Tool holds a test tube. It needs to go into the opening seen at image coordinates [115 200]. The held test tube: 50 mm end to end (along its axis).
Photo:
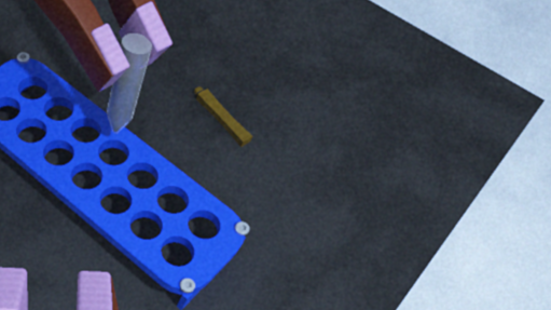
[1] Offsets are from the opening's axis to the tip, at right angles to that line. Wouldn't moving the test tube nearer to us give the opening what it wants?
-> Yes
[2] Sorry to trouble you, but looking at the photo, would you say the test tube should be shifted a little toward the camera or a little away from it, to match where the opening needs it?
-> toward
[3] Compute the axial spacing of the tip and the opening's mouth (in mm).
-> 9
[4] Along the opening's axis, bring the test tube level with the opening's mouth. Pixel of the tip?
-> (114, 142)
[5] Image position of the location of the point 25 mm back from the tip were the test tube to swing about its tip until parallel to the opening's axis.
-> (118, 94)
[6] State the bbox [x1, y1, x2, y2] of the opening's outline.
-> [99, 186, 132, 214]
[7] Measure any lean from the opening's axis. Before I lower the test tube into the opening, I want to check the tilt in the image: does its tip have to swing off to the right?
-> Yes
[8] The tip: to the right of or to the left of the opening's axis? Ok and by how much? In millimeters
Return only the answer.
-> 4 mm left
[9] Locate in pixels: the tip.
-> (115, 131)
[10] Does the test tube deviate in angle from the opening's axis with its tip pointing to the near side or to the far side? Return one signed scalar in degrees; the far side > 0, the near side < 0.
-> -6
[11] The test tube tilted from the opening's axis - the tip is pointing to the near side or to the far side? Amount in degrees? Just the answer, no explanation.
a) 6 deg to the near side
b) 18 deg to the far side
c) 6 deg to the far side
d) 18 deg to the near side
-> a
